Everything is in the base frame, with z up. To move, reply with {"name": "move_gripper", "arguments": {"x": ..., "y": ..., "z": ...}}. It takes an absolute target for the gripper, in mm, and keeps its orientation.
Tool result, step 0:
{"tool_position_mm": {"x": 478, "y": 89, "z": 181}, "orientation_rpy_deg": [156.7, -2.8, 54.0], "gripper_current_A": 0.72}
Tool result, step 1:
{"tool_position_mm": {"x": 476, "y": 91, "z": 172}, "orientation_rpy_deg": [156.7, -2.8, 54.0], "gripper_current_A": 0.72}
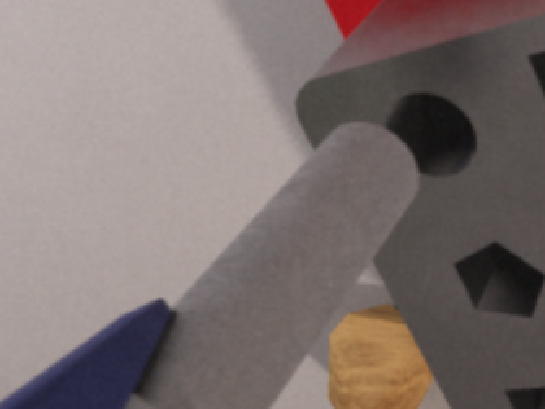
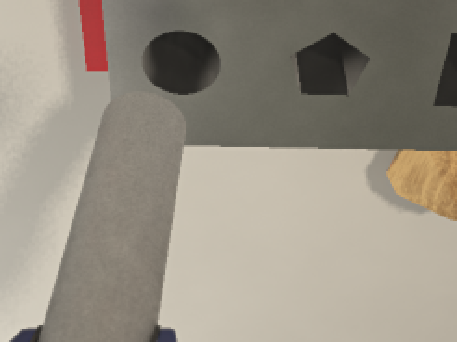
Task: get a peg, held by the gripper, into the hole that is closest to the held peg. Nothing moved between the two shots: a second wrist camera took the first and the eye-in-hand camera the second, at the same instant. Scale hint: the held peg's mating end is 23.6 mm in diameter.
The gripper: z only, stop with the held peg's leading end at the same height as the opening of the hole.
{"name": "move_gripper", "arguments": {"x": 476, "y": 91, "z": 145}}
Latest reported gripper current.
0.72 A
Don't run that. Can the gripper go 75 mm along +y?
{"name": "move_gripper", "arguments": {"x": 476, "y": 166, "z": 172}}
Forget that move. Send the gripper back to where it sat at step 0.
{"name": "move_gripper", "arguments": {"x": 478, "y": 89, "z": 181}}
